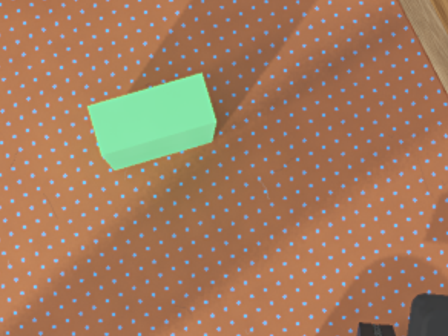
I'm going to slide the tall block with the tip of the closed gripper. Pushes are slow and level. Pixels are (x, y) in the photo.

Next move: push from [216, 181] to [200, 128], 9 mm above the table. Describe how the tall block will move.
It slides, and turns counterclockwise by about 25° (seen from above).
